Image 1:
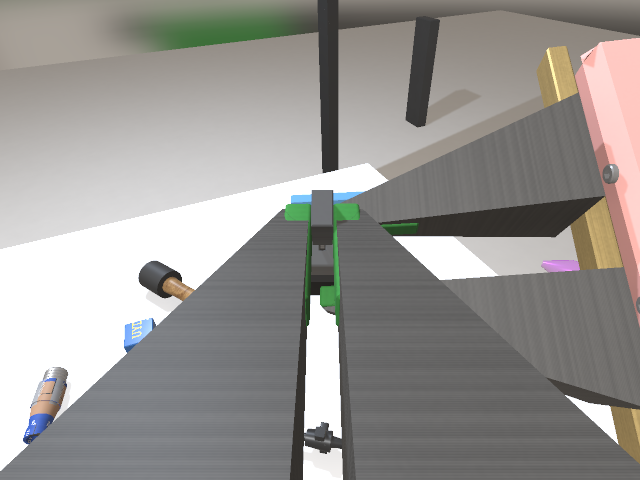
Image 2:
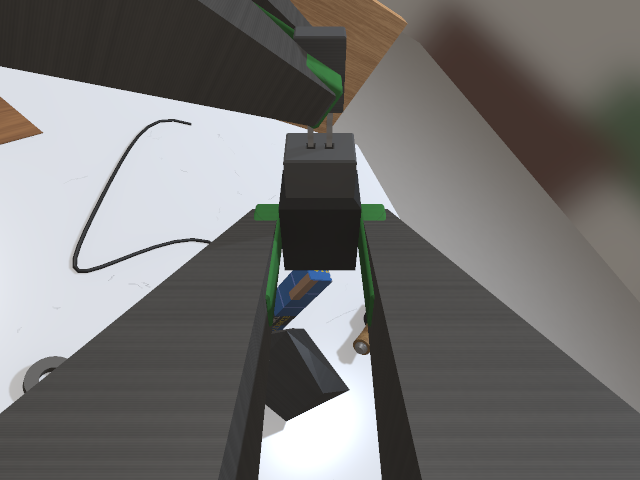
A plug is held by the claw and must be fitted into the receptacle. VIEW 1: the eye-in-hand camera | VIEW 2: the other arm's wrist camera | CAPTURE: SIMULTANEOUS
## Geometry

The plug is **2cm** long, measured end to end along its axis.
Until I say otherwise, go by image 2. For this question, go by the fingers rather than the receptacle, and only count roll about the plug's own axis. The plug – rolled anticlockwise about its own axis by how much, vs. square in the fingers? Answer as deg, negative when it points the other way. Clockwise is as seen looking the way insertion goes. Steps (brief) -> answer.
Across its tip, its midline runs from (308, 145) to (331, 145)
Square in the fingers, that would run from (308, 145) to (331, 145)
So it's rolled about 0°
Answer: 0
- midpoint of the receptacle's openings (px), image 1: (322, 240)
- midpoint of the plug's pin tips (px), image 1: (322, 240)
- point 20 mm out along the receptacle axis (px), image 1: (322, 208)
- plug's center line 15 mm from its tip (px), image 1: (322, 217)
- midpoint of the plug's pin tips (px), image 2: (319, 145)
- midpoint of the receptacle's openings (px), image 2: (319, 145)
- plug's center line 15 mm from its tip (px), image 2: (319, 65)
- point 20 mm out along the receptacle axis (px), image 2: (319, 33)
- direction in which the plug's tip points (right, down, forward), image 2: [0.00, 0.69, 0.72]
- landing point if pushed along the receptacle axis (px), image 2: (319, 145)
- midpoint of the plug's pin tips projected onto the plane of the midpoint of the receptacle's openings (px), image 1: (322, 240)
